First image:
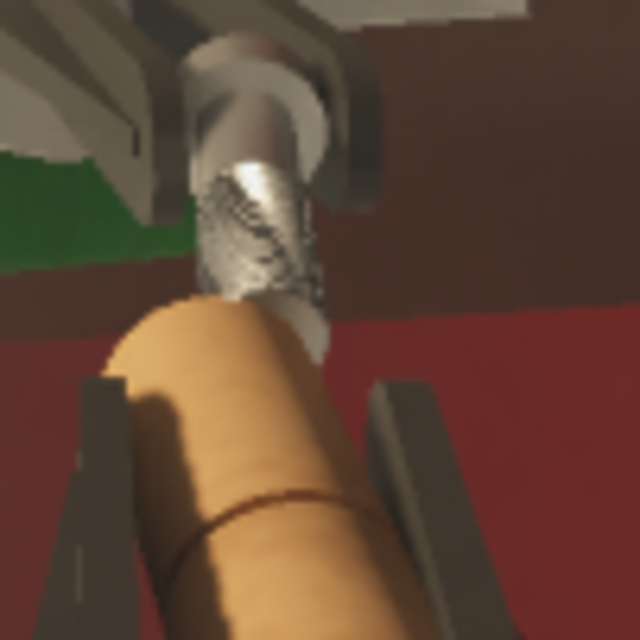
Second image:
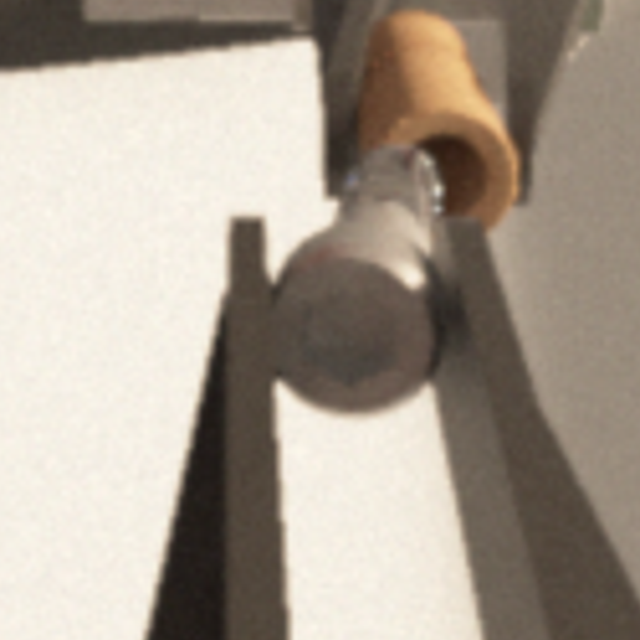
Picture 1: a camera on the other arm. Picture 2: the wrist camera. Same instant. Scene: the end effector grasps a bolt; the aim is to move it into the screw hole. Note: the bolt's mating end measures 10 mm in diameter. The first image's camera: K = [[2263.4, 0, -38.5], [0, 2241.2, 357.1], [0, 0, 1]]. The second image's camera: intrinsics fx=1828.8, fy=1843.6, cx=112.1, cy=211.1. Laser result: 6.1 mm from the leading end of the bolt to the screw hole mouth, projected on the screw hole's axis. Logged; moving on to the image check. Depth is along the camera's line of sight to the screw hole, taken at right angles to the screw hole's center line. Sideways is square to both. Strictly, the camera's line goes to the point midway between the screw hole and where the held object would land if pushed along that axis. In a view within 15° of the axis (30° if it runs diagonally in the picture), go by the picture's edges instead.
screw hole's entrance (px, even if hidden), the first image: [207, 391]
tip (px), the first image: [266, 340]
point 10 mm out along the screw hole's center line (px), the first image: [186, 335]
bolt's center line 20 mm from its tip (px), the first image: [255, 232]
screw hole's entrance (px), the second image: [442, 180]
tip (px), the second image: [394, 186]
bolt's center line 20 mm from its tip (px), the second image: [379, 237]
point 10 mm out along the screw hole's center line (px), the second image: [451, 208]
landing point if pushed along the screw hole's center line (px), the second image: [390, 170]
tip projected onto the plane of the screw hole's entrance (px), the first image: [282, 374]
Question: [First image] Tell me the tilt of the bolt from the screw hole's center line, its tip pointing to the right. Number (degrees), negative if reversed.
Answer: -8
